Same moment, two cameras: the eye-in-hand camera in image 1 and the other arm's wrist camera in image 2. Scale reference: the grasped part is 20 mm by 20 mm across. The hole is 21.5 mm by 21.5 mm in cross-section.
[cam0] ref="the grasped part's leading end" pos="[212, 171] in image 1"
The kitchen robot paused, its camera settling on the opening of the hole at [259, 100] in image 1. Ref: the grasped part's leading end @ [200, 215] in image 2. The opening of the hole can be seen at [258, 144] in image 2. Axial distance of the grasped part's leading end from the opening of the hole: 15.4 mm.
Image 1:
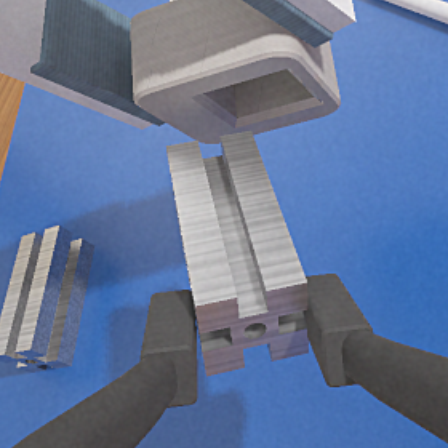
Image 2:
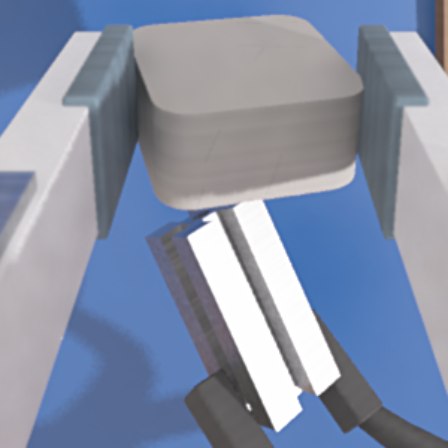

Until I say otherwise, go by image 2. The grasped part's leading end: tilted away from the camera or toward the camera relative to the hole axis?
away

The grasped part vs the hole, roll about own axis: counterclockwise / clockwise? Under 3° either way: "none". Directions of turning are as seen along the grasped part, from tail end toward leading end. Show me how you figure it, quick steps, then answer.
Across its leading end, its midline runs from [165, 237] to [233, 194]
Matched to the hole, that would run from [159, 235] to [240, 195]
So it's rolled about 25° clockwise
Final answer: clockwise

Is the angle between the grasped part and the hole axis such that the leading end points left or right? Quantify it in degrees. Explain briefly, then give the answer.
Leading end at [200, 215]
30 mm back along its center line: [254, 333]
If it were straight, that would be at [200, 316]
The difference has a component of 54.6 px right
At about 4.28 px/mm, that's 54.6 / 4.28 = 12.8 mm
Its tail end leans asin(12.8 / 30) = 25° that way, so its leading end points left
Final answer: left, 25°

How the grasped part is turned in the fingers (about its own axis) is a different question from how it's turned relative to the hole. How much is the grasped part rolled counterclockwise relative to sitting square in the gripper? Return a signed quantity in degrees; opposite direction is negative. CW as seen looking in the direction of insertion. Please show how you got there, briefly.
Across its leading end, its midline runs from [165, 237] to [233, 194]
Square in the fingers, that would run from [166, 237] to [232, 194]
So it's rolled about 2° counterclockwise
Final answer: +2

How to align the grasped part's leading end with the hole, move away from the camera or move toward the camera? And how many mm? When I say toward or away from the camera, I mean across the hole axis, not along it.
away, 5.6 mm
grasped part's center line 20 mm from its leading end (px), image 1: [228, 230]
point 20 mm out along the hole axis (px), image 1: [270, 179]
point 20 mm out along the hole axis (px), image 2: [254, 218]
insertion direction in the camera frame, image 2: [0.03, -0.89, -0.46]
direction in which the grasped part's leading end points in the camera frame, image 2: [-0.40, -0.91, -0.10]
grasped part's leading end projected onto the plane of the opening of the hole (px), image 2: [201, 156]
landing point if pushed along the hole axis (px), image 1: [207, 112]
